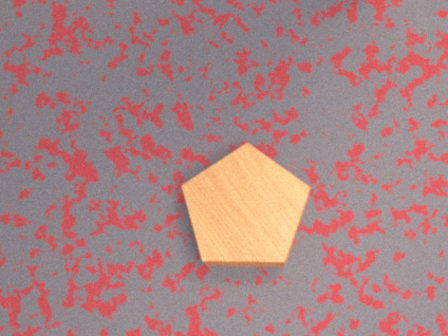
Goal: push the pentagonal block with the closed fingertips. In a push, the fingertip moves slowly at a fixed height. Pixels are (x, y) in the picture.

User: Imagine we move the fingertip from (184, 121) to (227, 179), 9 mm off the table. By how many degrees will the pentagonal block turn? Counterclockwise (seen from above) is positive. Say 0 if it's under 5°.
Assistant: 0
